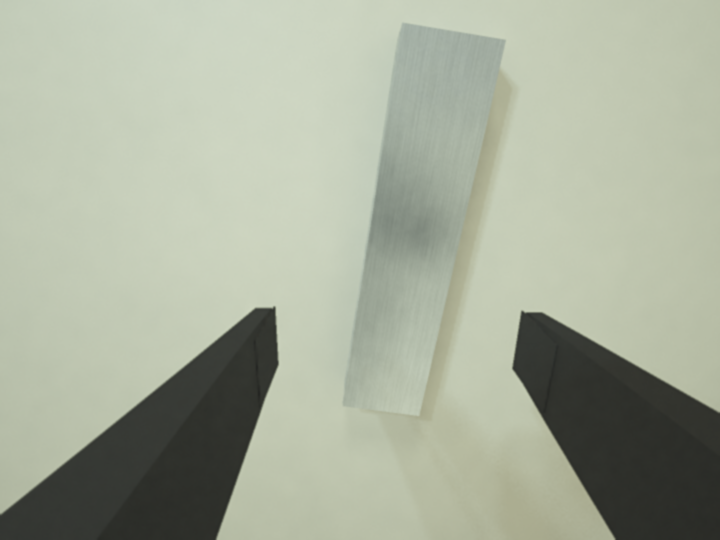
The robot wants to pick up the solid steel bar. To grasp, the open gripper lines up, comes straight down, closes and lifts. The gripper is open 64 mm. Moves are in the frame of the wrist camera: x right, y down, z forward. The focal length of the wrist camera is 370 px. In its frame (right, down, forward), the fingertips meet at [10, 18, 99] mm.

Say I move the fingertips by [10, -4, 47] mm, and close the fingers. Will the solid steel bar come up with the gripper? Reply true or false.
false
